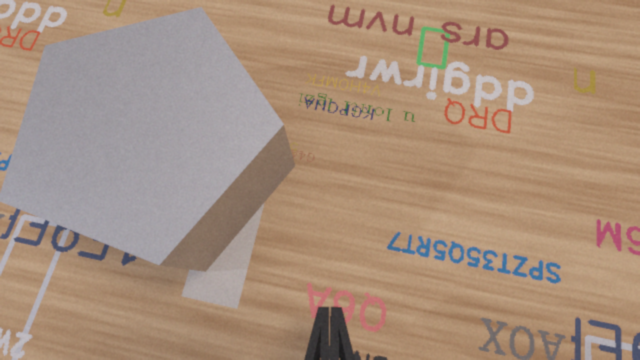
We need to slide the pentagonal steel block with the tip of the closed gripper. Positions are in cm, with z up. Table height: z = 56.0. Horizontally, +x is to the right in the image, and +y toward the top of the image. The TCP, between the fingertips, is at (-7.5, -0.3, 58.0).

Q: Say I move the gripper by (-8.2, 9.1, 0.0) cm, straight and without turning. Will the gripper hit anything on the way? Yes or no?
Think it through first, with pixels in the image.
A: Path of the gripper's tip: (329, 319) to (101, 51)
Height above the table: 2.0 cm to 2.0 cm
After 3.9 cm, a finger hits the pentagonal steel block at (232, 206).
Answer: Yes

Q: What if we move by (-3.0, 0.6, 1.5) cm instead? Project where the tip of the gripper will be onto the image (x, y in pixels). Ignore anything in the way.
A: (209, 300)
